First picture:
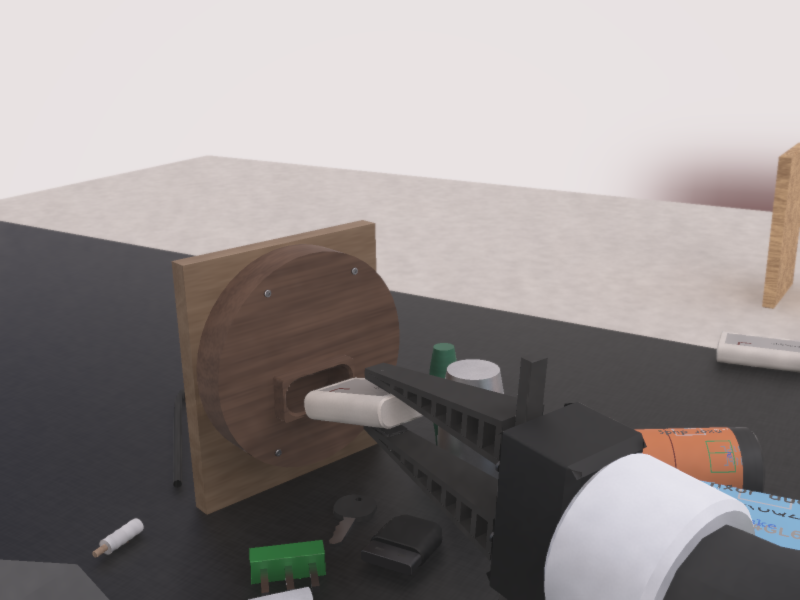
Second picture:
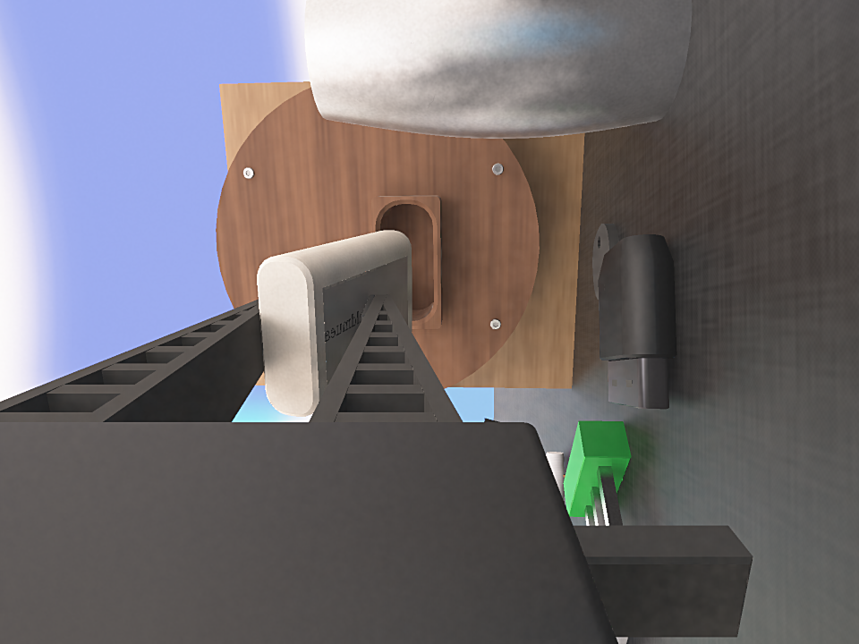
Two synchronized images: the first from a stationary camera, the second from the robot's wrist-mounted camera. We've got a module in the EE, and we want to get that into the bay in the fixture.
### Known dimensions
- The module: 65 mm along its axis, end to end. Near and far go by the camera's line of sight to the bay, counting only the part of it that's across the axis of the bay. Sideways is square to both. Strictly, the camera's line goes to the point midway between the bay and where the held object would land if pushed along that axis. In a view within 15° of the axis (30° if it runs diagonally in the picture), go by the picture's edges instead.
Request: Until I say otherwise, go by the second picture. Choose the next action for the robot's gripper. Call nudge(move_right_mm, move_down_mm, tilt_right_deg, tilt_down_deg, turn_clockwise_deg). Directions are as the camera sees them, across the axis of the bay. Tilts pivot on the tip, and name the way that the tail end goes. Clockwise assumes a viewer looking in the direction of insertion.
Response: nudge(3.0, -5.3, 15, -1, -1)
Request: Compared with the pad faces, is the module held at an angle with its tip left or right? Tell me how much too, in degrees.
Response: 19.0° right
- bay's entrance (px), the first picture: (320,389)
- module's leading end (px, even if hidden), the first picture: (333,398)
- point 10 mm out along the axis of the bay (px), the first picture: (331,395)
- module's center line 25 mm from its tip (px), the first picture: (361,400)
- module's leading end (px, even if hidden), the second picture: (392,288)
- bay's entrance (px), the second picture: (406,264)
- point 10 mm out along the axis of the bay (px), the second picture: (403,268)
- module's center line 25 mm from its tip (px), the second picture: (360,304)
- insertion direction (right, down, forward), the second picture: [0.07, -0.25, 0.97]
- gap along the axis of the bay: 19 mm
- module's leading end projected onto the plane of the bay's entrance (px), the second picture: (399,278)
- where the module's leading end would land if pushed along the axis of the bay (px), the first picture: (312,387)
